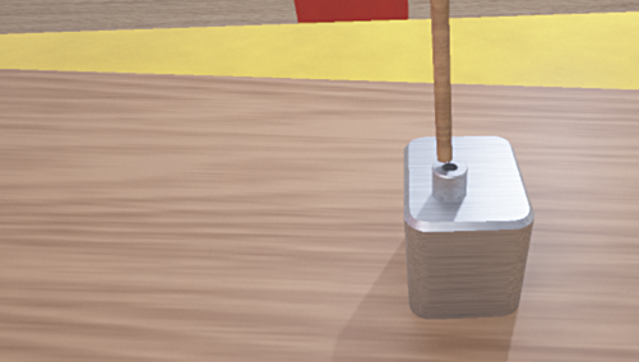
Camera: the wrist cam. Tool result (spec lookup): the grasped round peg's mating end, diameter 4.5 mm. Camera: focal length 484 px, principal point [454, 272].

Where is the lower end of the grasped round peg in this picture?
[444, 160]
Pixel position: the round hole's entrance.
[449, 167]
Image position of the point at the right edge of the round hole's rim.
[458, 167]
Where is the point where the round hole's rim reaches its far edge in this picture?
[449, 162]
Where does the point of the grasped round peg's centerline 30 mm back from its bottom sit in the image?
[441, 42]
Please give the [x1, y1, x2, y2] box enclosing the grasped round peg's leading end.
[436, 156, 452, 163]
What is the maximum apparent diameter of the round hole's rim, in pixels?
17 px
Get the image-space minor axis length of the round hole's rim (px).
9 px
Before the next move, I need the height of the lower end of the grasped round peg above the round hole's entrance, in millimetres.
2 mm
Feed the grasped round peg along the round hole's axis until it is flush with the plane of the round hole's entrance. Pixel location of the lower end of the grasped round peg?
[444, 165]
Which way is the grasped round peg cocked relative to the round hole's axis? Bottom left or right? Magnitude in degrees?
right, 2.4 degrees
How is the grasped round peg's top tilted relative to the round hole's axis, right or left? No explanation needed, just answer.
left
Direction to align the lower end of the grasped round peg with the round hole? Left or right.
right
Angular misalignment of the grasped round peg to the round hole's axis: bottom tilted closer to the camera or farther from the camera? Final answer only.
closer
